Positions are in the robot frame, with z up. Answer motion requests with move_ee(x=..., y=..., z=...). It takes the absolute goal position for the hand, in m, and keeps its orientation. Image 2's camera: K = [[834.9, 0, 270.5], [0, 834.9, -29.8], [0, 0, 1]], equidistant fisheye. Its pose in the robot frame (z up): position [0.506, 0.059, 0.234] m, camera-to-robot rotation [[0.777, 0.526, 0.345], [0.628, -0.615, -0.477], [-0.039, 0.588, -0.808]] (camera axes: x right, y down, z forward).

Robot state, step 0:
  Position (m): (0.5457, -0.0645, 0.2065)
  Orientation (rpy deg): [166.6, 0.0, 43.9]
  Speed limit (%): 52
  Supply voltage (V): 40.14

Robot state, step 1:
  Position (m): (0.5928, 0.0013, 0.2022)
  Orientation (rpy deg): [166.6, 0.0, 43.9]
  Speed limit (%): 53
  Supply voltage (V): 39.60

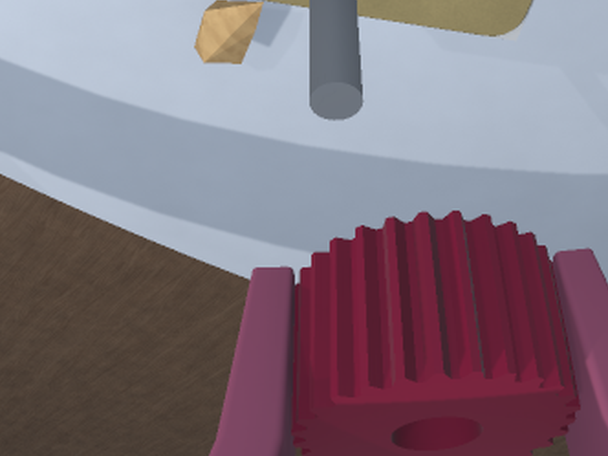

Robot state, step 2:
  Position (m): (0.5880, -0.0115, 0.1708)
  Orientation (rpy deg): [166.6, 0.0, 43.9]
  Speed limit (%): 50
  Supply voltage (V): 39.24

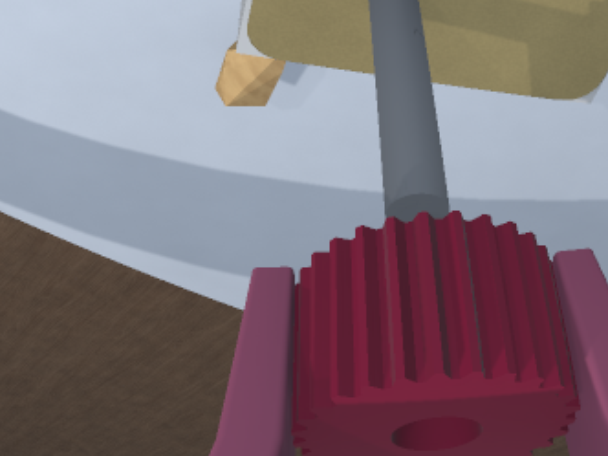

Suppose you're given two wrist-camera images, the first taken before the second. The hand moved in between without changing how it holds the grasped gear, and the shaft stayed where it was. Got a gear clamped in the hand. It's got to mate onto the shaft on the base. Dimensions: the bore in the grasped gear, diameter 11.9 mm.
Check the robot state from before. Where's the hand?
(0.5880, -0.0115, 0.1708)
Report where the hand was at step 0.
(0.5457, -0.0645, 0.2065)
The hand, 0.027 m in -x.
move_ee(x=0.5610, y=-0.0115, z=0.1708)
